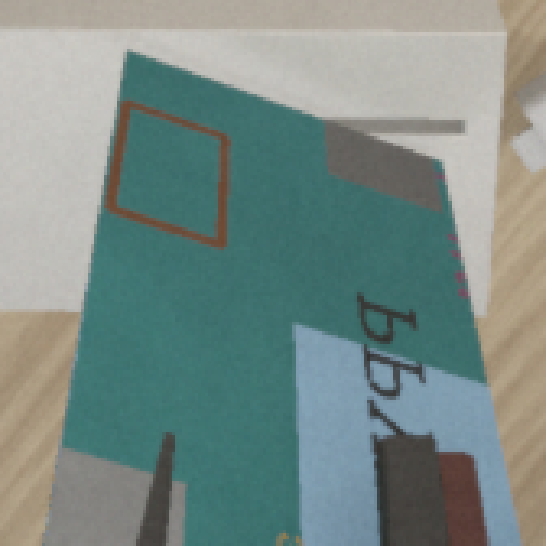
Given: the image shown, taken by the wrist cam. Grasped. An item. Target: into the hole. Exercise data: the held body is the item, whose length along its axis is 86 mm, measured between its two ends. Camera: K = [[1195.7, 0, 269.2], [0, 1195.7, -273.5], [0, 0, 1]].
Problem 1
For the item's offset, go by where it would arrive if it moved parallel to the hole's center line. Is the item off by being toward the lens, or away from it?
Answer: Toward the lens, 6 mm.
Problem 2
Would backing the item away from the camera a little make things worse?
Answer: No
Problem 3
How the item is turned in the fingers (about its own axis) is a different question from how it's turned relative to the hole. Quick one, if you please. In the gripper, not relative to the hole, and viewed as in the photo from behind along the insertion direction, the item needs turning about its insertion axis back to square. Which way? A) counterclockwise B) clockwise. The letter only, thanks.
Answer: A
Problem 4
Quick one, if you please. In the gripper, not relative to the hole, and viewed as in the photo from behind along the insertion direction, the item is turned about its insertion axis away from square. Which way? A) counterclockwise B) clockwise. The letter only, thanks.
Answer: B
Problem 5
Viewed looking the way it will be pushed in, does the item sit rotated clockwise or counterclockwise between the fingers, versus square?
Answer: clockwise
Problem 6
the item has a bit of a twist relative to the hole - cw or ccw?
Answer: cw
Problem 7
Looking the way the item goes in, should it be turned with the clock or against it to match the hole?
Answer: Against it
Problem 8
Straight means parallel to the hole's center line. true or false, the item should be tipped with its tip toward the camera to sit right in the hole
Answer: false
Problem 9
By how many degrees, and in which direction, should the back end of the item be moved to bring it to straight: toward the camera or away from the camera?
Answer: 4°, toward the camera
